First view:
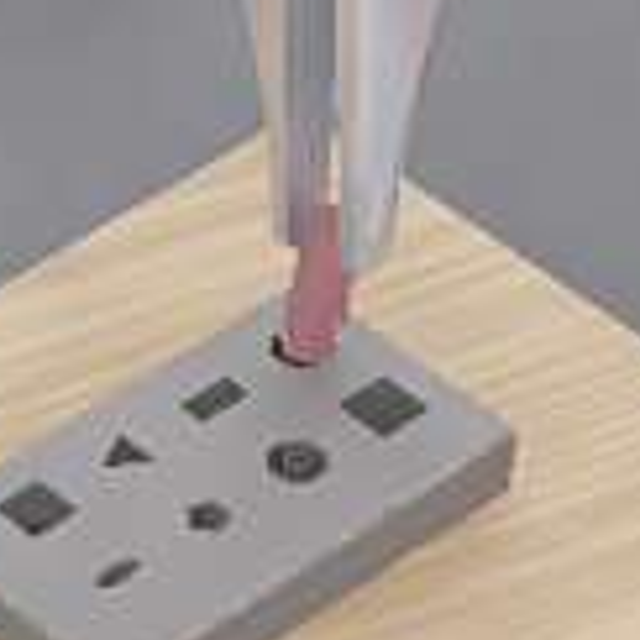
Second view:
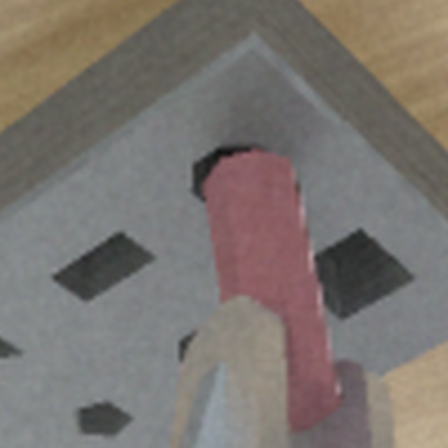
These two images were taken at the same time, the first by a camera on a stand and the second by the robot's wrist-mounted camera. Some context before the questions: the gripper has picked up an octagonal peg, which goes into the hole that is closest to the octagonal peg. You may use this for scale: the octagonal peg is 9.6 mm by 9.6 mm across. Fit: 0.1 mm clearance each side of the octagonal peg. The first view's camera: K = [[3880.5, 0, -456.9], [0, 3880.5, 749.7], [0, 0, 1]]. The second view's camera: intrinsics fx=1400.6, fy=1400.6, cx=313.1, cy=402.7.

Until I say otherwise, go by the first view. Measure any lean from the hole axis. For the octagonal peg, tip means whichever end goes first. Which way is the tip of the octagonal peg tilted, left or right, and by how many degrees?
Left, 6 degrees

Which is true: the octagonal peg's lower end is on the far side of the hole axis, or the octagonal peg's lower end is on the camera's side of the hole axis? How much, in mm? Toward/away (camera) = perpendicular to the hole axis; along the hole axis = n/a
0.4 mm to the far side

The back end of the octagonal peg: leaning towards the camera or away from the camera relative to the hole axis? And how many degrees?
3 deg towards

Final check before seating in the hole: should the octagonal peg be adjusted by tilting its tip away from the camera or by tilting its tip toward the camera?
It should be adjusted by tilting its tip 3° toward the camera.
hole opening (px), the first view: (300, 346)
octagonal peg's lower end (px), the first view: (308, 342)
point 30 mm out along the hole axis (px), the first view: (312, 213)
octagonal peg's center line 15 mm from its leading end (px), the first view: (323, 281)
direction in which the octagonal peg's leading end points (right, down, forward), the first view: [-0.01, 0.61, 0.79]
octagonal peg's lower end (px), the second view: (251, 183)
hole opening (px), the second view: (238, 180)
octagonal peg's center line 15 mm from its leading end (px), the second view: (270, 293)
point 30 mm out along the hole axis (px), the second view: (249, 401)
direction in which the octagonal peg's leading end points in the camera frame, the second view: [-0.15, -0.83, 0.54]
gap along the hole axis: 0.7 mm
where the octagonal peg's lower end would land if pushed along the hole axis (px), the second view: (251, 178)
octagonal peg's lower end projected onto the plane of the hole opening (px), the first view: (307, 345)
